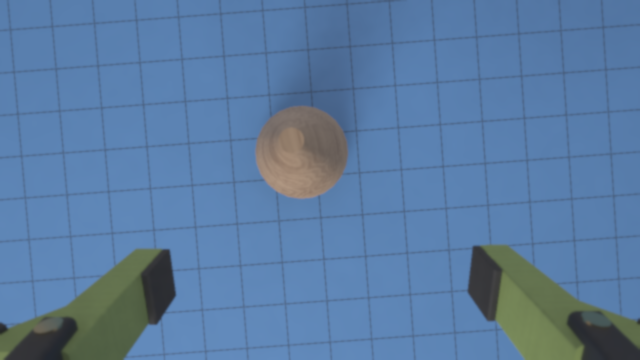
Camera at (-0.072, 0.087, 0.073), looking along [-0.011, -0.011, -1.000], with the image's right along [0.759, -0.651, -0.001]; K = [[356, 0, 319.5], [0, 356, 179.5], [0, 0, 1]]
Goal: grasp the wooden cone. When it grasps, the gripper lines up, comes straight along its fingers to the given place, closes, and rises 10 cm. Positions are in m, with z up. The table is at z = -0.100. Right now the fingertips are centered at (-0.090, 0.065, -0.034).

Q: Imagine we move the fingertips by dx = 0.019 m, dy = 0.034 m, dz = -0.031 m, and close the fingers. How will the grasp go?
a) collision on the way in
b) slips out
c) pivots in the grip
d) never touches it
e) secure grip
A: e
